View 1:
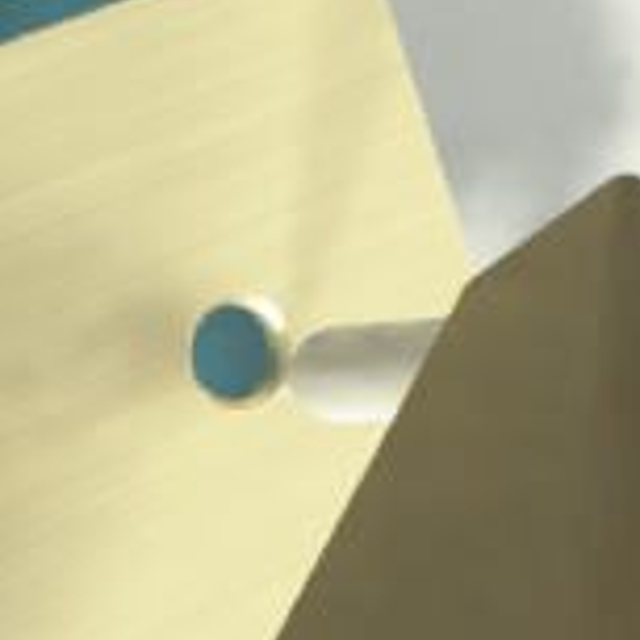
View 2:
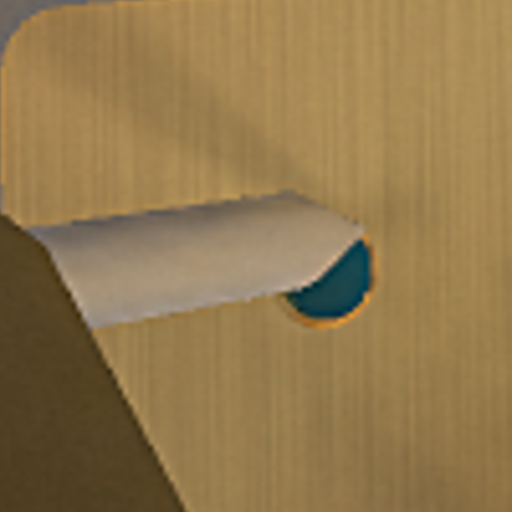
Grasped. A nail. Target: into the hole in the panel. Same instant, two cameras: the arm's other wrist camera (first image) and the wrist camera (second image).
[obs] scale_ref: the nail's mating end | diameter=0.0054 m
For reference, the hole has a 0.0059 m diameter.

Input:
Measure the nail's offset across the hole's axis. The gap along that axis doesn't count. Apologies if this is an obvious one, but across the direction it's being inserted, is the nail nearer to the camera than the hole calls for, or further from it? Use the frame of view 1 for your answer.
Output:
further
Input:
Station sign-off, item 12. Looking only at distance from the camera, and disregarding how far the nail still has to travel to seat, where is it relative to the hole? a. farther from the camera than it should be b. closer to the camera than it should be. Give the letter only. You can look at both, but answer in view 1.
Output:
a
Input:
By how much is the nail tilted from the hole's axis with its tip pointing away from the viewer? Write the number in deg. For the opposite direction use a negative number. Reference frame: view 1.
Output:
8
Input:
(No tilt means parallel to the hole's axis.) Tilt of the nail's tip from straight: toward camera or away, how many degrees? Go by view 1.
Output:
Away, 8°
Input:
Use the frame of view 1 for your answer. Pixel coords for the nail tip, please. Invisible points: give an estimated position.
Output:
(287, 375)
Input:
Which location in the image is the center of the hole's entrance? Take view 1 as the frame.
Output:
(239, 352)
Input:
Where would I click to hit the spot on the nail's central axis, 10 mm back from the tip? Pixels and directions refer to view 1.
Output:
(349, 373)
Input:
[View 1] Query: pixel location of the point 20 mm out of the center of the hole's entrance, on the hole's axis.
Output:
(416, 364)
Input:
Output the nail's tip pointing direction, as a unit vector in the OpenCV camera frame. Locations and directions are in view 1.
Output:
[-0.47, 0.04, 0.88]
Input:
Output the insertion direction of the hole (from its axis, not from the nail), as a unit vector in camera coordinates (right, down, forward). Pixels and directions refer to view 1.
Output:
[-0.60, -0.02, 0.80]
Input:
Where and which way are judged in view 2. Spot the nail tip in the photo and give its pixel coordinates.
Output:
(358, 229)
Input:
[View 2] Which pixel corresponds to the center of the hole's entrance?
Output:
(321, 270)
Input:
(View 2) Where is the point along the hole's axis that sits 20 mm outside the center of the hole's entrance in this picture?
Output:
(170, 261)
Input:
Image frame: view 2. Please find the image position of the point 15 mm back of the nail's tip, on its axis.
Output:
(226, 251)
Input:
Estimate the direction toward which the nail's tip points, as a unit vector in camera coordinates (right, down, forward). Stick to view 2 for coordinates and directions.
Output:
[0.62, -0.09, 0.78]
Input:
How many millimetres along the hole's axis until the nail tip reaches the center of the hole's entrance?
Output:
0 mm
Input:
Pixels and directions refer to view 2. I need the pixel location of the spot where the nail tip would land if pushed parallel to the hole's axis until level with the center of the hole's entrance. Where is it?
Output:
(360, 229)
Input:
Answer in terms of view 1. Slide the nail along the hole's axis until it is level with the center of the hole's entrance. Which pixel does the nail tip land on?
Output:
(285, 375)
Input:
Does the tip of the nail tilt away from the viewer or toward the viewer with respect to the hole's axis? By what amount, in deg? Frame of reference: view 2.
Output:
5° toward
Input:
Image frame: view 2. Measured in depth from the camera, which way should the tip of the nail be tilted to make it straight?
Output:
Away from the camera
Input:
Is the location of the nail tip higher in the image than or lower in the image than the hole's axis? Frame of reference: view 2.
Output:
higher
